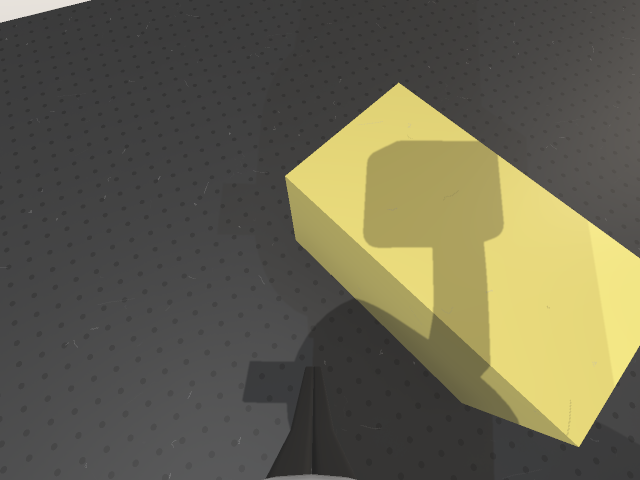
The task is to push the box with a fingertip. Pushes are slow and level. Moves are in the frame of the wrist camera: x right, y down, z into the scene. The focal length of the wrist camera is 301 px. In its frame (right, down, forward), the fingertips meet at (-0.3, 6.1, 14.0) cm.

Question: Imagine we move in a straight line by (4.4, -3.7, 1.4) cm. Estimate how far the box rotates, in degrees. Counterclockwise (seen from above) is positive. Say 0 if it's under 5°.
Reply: 0

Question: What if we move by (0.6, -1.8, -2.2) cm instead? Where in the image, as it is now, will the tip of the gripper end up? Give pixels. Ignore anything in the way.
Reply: (327, 349)
